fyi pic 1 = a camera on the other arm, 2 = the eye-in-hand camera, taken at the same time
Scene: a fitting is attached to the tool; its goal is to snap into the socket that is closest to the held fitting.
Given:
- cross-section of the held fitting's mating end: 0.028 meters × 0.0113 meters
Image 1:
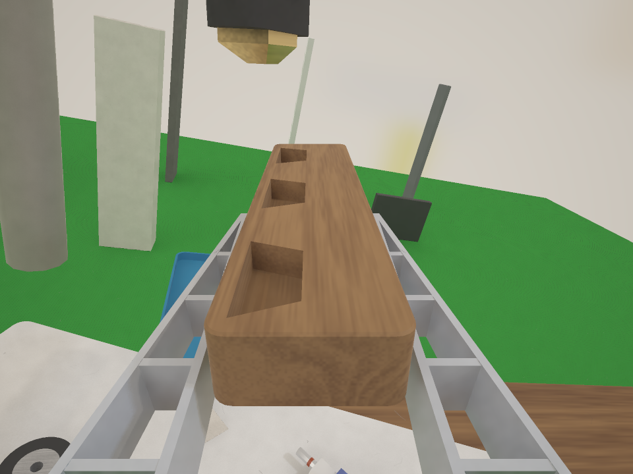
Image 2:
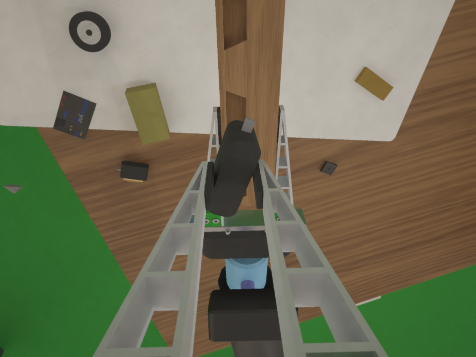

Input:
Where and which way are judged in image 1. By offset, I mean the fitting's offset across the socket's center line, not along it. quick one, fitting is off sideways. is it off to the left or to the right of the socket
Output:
to the left

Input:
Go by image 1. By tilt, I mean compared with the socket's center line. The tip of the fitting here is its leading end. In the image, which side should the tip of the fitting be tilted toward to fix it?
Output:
Right

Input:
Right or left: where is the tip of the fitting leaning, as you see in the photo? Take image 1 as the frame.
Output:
left

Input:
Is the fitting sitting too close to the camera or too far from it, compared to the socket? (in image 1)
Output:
Too close

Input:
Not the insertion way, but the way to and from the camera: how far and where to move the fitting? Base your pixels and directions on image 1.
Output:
5.0 mm farther from the camera

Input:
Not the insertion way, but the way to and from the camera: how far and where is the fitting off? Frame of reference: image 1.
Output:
5.0 mm too close to the camera
